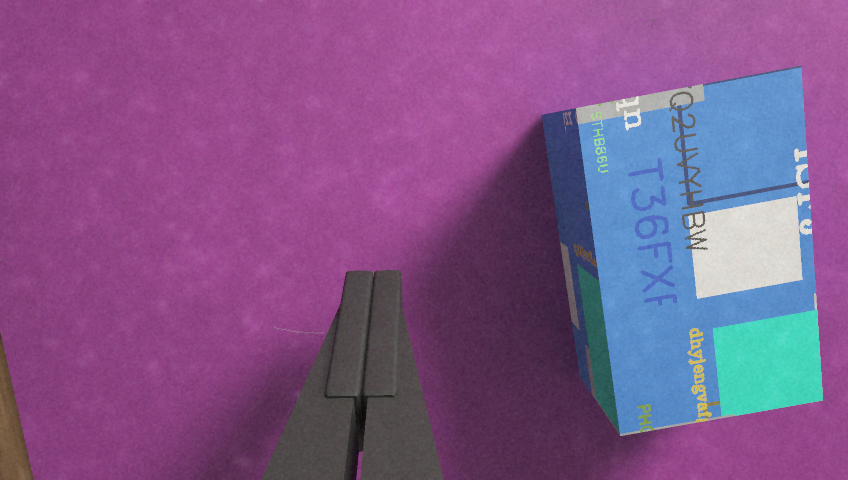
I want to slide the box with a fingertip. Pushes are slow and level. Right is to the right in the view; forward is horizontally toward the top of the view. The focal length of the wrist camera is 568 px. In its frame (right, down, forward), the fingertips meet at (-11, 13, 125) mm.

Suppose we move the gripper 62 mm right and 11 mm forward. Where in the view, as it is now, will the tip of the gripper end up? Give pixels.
(660, 247)

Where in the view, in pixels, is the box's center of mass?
(671, 247)

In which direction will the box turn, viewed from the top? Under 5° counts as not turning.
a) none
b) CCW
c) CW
a

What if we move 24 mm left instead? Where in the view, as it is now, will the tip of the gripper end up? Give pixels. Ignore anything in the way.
(264, 297)

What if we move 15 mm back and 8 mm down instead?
(378, 346)

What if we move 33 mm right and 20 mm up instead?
(543, 325)

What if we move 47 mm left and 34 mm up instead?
(65, 355)

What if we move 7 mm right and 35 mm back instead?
(409, 443)
